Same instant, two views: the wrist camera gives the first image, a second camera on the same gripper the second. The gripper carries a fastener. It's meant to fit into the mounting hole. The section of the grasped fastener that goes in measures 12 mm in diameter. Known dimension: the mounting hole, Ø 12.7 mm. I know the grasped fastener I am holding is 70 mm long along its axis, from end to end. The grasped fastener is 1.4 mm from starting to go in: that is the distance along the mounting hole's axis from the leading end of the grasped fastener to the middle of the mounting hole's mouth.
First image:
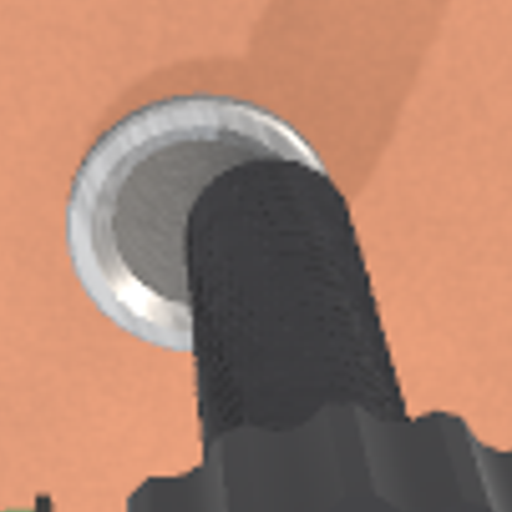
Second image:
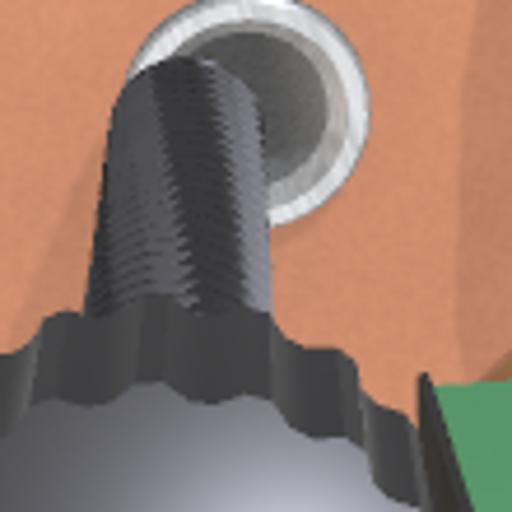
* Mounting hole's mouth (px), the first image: [202, 230]
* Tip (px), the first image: [268, 234]
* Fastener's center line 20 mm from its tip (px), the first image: [289, 346]
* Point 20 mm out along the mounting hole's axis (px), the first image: [194, 344]
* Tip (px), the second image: [187, 126]
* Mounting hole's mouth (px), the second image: [246, 117]
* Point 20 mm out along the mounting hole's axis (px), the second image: [267, 218]
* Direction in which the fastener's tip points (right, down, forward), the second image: [0.02, -0.31, 0.95]
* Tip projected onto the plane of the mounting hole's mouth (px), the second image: [186, 120]
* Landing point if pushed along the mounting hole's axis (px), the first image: [268, 227]
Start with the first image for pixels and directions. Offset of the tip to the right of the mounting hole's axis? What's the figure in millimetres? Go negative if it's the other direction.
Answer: 4.6
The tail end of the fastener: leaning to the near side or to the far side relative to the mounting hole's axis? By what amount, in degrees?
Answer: 1 degree to the near side
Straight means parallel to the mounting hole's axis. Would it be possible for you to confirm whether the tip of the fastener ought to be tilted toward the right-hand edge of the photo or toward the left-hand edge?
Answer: It ought to be tilted toward the right-hand edge.
